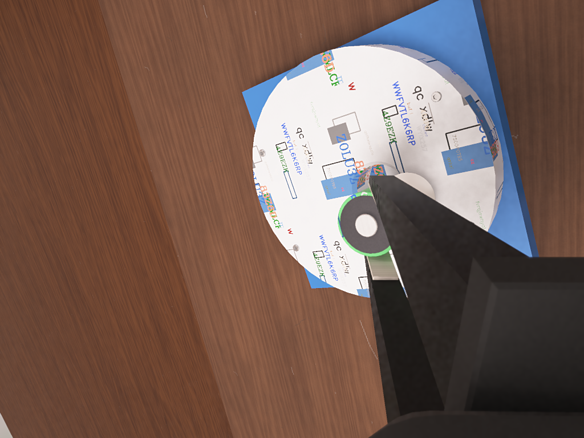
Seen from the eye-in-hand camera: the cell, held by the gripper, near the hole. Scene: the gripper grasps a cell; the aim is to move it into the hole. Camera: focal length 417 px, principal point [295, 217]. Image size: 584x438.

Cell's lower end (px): [408, 199]

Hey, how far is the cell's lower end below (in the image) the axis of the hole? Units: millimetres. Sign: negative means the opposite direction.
0.1
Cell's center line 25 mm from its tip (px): [389, 210]
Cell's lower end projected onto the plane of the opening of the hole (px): [409, 197]
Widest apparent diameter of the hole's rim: 53 px
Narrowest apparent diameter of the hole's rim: 47 px
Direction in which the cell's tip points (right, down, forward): [0.54, -0.24, 0.81]
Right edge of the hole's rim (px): [404, 196]
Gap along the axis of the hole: 2.5 mm

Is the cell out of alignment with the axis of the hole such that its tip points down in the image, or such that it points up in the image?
Down

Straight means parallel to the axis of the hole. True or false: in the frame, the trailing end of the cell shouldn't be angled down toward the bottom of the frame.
False
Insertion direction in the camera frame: [0.54, -0.35, 0.76]
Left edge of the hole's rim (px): [355, 186]
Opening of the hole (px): [379, 190]
